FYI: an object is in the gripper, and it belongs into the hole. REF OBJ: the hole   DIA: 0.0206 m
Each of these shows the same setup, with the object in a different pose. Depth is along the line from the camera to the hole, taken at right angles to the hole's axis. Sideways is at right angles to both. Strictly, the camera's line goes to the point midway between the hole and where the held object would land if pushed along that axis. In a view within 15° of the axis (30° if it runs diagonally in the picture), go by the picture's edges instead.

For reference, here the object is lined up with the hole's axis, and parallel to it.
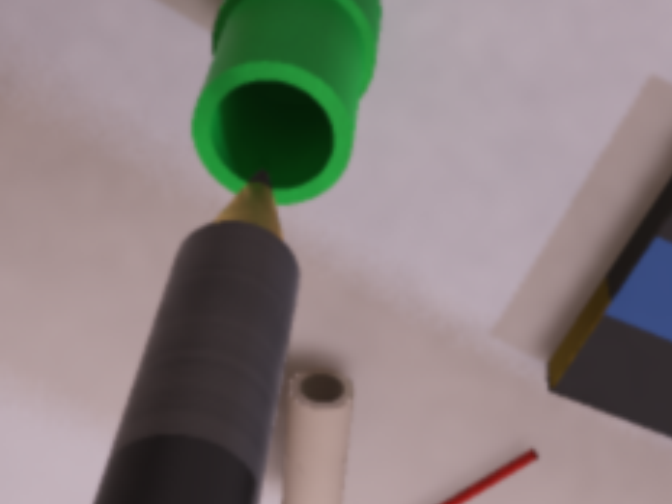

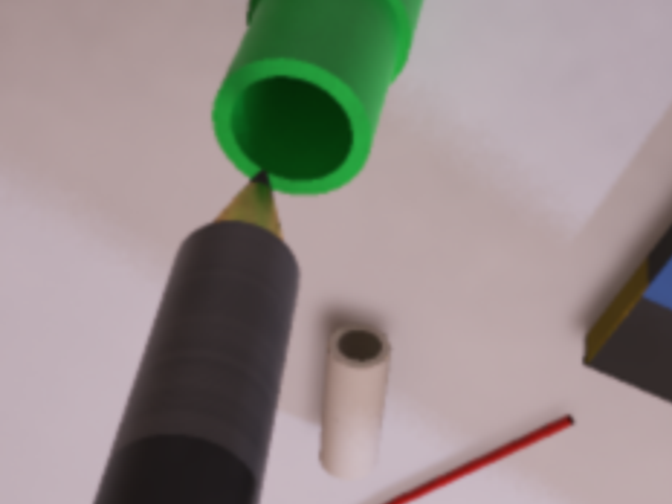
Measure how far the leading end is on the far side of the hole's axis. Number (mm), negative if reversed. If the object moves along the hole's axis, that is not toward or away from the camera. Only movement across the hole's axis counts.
0.8

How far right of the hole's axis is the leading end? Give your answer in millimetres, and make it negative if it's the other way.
-1.8

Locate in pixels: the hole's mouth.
(291, 130)

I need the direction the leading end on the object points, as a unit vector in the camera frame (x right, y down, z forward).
[-0.01, -0.60, 0.80]

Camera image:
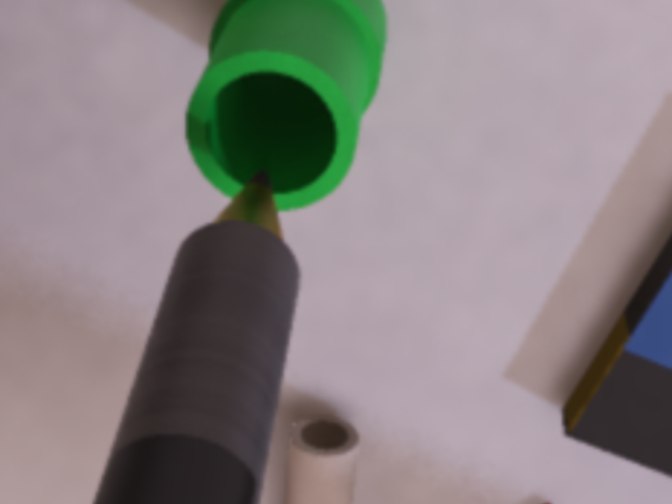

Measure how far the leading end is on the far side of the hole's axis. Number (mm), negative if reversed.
6.6

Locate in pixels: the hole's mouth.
(271, 134)

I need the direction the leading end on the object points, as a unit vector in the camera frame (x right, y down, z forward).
[-0.01, -0.60, 0.80]

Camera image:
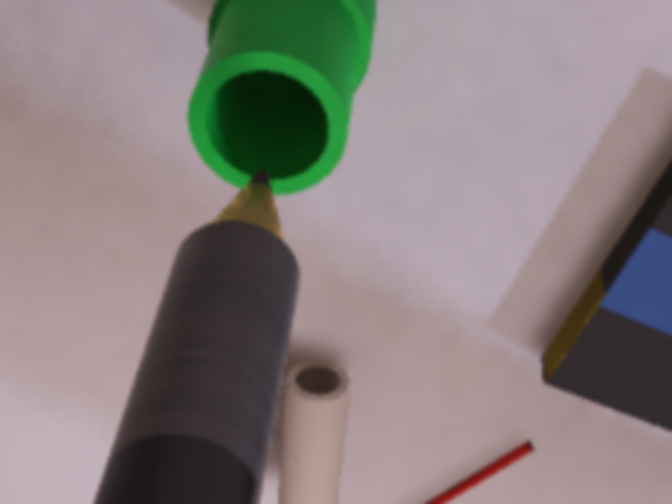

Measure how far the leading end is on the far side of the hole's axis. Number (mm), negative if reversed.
0.2

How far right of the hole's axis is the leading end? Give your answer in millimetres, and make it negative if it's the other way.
1.1

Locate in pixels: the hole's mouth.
(267, 126)

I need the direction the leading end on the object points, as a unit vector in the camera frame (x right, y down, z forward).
[-0.01, -0.60, 0.80]

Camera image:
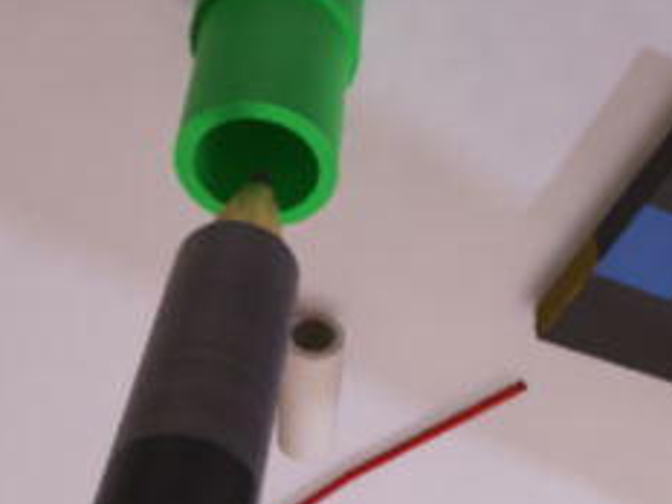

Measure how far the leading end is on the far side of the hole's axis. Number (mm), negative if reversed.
-4.3

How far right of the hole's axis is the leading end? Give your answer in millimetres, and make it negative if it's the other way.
1.1

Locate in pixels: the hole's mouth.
(256, 167)

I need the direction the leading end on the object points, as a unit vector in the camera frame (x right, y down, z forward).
[-0.01, -0.60, 0.80]

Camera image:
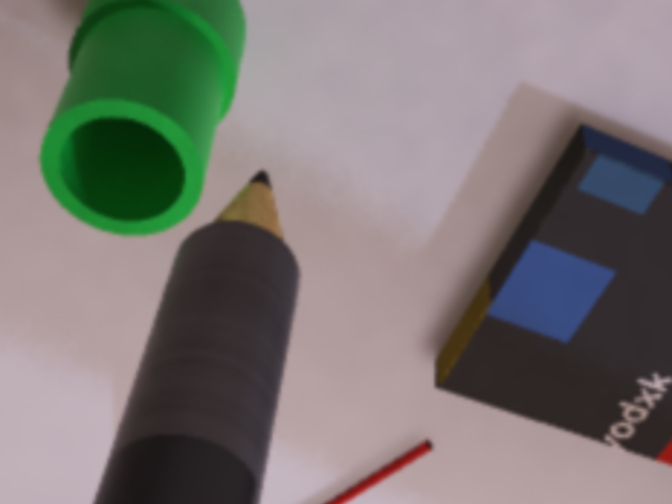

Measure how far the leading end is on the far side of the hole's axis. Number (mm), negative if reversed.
-13.1

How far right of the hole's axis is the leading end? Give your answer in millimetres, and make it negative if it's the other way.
21.6

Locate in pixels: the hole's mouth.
(122, 170)

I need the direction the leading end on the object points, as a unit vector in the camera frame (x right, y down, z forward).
[-0.01, -0.60, 0.80]

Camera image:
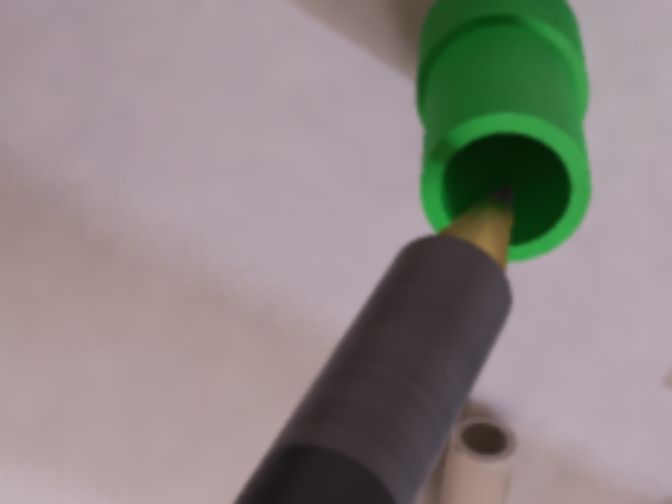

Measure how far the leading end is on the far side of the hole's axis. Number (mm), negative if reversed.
-0.9

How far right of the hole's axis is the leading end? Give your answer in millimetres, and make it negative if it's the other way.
0.3

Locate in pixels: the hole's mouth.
(505, 191)

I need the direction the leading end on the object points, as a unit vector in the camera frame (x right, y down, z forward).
[0.30, -0.57, 0.76]

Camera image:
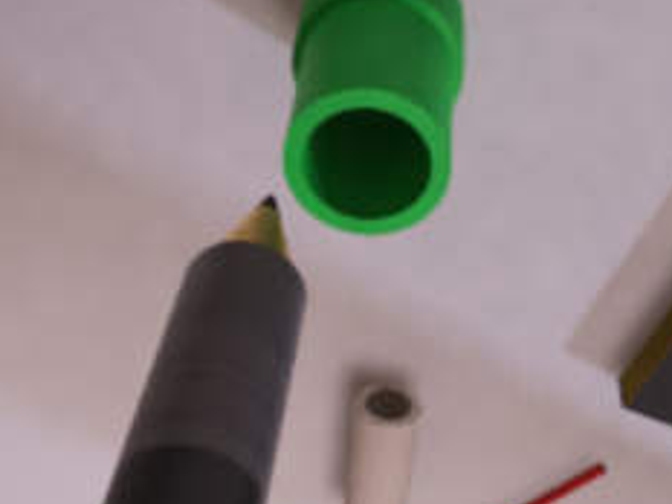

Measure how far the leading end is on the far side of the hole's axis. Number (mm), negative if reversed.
8.9

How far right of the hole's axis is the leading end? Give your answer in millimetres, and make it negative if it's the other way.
-14.1

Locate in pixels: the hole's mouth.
(367, 165)

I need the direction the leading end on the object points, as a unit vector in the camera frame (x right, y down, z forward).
[0.00, -0.57, 0.82]
